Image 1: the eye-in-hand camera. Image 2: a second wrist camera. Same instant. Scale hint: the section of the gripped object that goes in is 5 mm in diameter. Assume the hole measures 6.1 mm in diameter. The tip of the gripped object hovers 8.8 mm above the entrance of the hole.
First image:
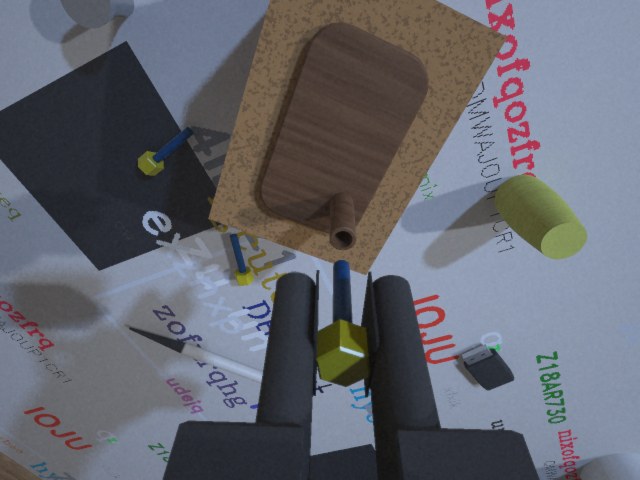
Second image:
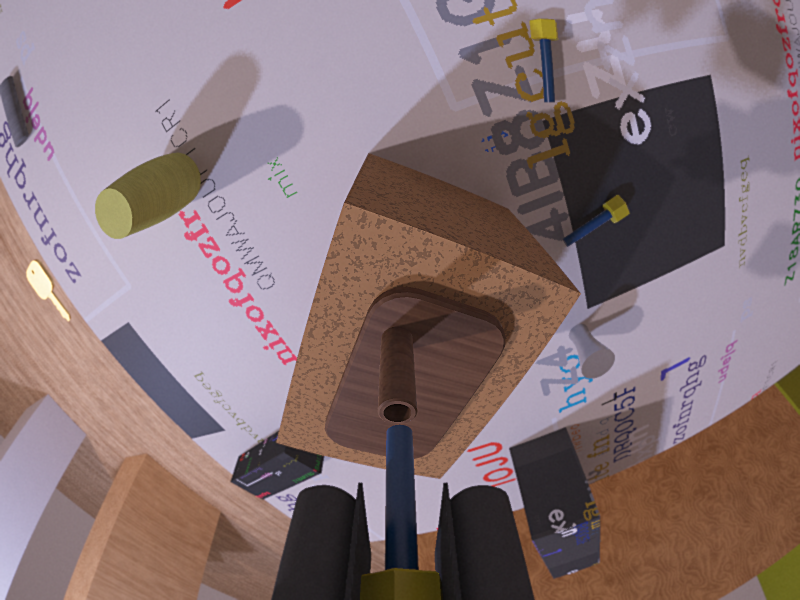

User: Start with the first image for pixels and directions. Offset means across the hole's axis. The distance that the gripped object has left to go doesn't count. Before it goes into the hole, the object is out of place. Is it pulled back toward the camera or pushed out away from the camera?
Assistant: Pushed out

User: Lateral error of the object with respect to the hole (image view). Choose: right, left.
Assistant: Left

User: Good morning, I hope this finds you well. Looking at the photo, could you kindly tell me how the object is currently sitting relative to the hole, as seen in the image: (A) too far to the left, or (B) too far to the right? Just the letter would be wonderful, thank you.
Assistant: A

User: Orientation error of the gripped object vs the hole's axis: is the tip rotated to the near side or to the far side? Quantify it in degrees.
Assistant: 0°

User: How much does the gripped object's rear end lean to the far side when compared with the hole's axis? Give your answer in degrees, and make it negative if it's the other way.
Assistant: 0
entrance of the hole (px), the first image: (342,239)
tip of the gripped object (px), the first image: (341,266)
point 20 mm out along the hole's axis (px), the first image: (344,277)
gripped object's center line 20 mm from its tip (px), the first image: (342,312)
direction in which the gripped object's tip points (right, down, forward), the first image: [0.04, -0.52, 0.85]
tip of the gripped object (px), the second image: (399,432)
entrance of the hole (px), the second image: (397,413)
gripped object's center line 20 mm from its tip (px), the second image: (401,527)
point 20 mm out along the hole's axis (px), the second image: (398,493)
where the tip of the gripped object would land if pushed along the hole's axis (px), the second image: (399,399)
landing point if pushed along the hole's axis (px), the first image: (341,250)
